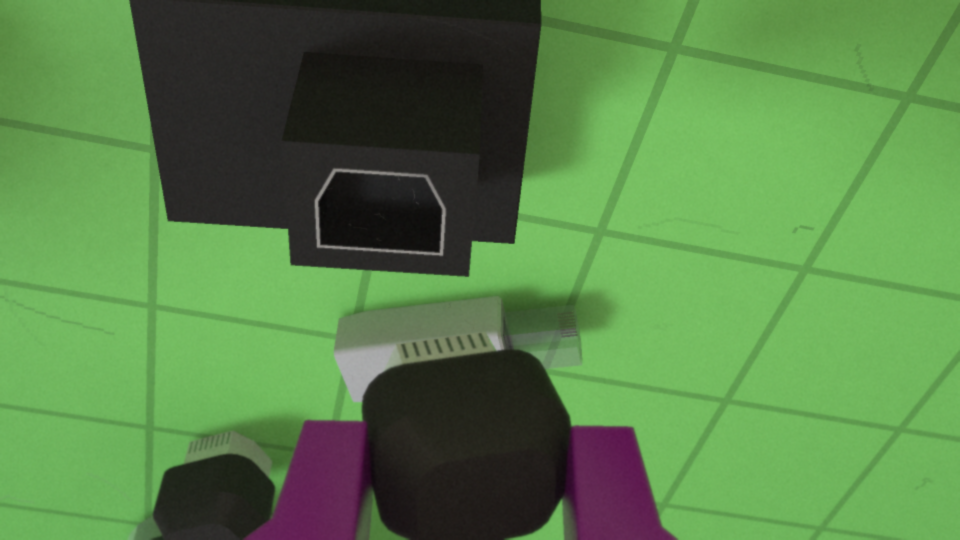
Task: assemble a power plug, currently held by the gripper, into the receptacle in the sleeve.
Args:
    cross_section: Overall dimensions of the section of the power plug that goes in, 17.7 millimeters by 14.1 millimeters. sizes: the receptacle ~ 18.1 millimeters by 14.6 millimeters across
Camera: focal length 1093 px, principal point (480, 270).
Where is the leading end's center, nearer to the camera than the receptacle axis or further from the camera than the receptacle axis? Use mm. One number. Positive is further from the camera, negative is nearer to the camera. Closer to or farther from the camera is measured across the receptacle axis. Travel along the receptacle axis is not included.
+10

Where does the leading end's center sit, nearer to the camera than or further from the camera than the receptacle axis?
further

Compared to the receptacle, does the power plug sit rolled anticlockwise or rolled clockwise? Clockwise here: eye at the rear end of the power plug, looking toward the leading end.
anticlockwise

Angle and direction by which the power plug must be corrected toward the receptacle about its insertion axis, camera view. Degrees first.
3.0° clockwise

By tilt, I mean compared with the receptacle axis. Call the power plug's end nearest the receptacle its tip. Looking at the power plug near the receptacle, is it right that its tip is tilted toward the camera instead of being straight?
No

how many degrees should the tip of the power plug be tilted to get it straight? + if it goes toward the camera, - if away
+17.1°

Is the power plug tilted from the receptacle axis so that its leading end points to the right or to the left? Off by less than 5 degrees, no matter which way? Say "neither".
left
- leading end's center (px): (442, 380)
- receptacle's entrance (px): (380, 212)
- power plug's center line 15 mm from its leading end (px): (466, 445)
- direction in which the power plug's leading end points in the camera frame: [-0.23, -0.46, 0.85]
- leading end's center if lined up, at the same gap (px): (365, 324)
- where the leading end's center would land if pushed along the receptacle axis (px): (449, 267)
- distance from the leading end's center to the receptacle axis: 15 mm
